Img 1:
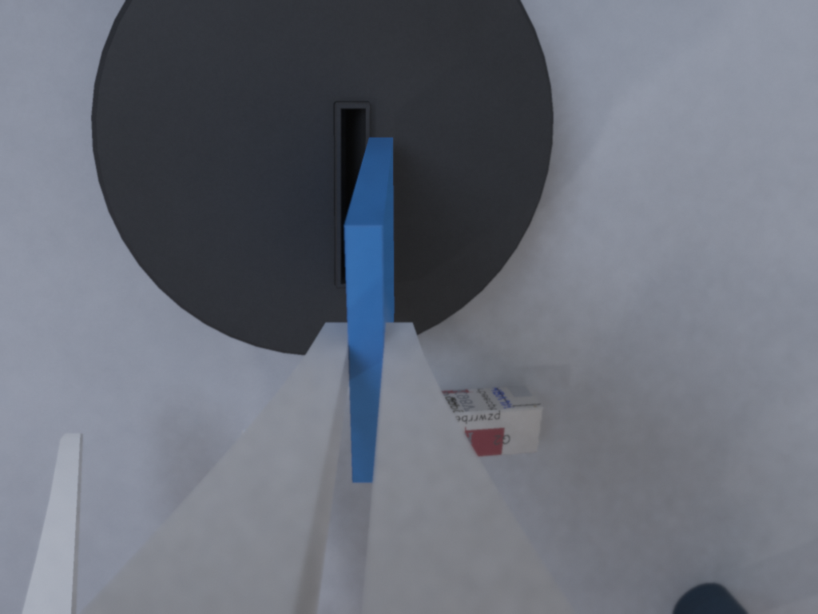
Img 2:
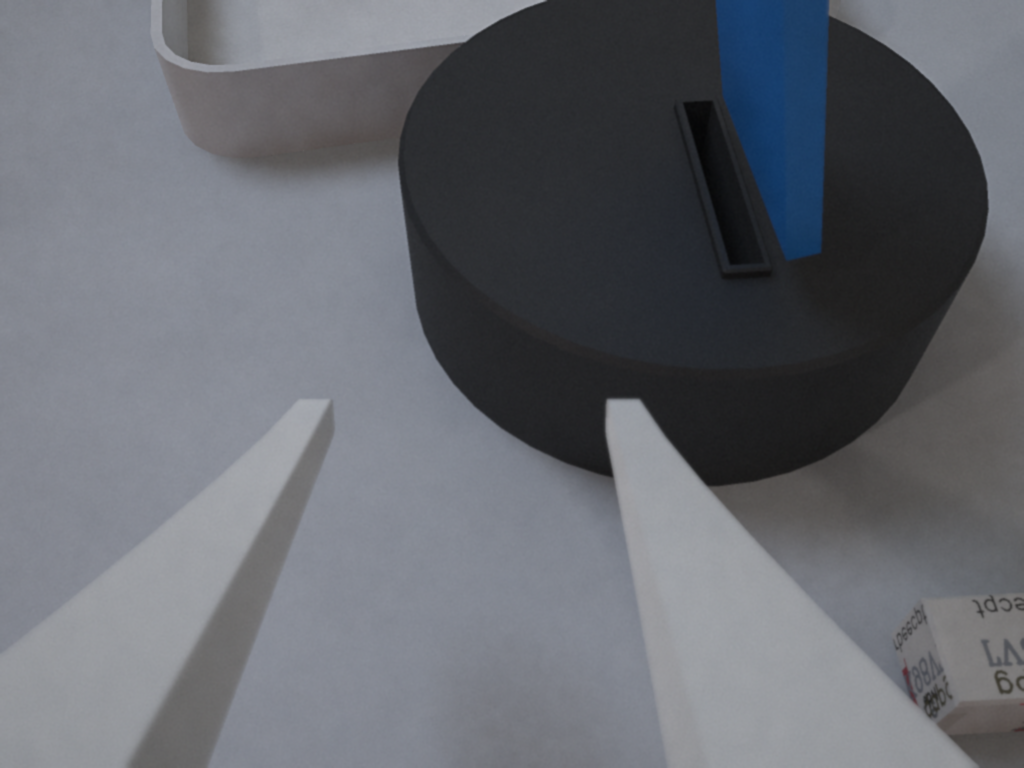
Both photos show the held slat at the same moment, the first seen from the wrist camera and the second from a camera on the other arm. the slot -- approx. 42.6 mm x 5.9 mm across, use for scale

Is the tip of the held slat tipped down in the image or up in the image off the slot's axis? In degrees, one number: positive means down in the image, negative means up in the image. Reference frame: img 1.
+1
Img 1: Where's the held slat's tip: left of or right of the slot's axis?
Right
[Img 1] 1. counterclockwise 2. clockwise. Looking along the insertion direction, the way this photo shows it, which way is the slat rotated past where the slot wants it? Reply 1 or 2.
1
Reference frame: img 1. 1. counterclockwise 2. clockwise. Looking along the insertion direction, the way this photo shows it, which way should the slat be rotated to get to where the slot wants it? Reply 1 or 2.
2
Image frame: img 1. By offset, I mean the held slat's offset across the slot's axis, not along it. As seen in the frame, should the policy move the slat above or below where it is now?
Above
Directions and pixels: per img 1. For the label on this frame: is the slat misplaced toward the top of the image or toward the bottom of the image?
Bottom
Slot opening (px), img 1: [352, 199]
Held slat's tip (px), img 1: [382, 227]
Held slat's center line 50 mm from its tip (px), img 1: [373, 303]
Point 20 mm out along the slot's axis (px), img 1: [368, 222]
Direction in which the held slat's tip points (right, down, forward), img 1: [0.00, -0.36, 0.93]
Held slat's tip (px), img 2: [768, 168]
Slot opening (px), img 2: [720, 176]
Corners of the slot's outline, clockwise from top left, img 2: [682, 101], [712, 100], [764, 263], [729, 265]
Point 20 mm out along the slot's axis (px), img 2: [741, 81]
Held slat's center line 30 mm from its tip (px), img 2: [763, 15]
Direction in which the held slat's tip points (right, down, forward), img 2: [0.23, 0.57, 0.79]
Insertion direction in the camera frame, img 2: [0.00, 0.59, 0.81]
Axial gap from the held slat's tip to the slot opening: 6.1 mm
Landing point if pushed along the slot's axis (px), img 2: [760, 195]
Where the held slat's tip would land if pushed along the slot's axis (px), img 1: [377, 220]
